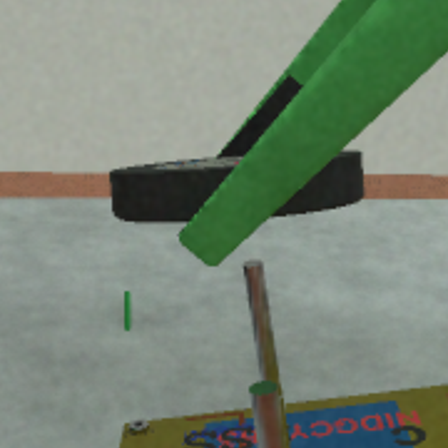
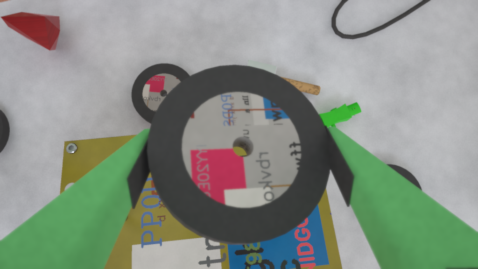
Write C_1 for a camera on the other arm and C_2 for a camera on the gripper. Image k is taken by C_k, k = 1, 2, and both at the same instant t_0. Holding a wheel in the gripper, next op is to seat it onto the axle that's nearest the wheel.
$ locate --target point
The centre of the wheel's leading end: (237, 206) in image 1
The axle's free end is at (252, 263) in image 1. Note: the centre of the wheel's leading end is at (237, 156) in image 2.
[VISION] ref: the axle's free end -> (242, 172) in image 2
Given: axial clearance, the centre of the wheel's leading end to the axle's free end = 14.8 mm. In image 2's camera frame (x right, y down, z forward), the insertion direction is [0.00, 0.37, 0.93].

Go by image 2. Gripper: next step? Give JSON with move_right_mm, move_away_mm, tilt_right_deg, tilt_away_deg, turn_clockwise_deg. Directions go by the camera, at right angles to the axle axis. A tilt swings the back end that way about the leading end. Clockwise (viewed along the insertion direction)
{"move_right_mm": 1.8, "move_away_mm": -1.2, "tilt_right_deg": -10, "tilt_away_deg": 3, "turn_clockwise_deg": 0}
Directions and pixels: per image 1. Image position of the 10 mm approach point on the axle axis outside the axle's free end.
(246, 223)
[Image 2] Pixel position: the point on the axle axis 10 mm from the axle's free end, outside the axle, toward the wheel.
(242, 164)
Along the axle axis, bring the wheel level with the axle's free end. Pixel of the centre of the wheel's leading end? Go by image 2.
(237, 169)
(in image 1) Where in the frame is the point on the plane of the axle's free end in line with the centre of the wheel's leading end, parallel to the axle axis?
(246, 266)
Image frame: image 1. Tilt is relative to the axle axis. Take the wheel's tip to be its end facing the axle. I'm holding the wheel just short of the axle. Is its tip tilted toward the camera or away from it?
Toward the camera.
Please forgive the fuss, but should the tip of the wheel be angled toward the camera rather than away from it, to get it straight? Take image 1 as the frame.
No
